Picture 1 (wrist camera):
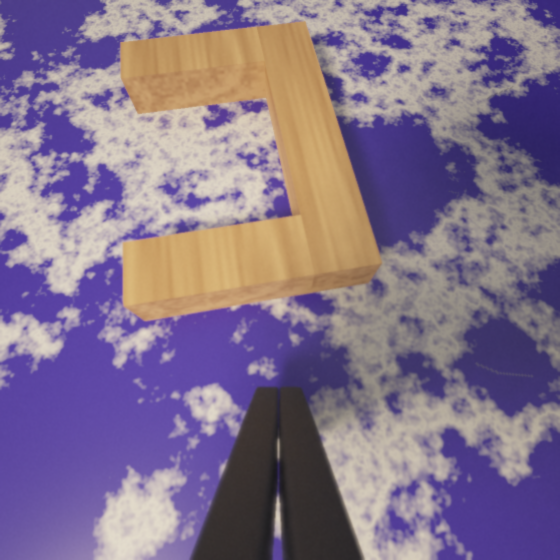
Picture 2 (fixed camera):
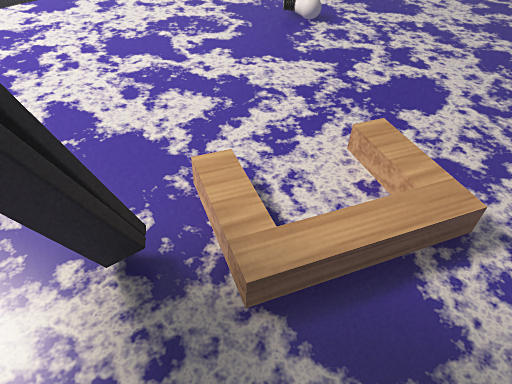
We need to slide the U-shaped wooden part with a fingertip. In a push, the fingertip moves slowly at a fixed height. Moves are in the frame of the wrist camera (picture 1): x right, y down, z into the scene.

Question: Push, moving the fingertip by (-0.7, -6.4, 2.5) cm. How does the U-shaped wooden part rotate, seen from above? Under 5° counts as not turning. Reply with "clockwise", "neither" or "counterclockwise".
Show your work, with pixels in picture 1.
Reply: The push goes from (278, 420) to (260, 223).
In picture 1, it goes mostly up.
The center of mass is at (258, 150).
The push's line passes through the center of mass.
Pushing up, through the center of mass, slides it with almost no turn.
Answer: neither

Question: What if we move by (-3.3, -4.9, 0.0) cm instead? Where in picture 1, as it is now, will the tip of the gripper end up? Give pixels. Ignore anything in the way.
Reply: (170, 258)
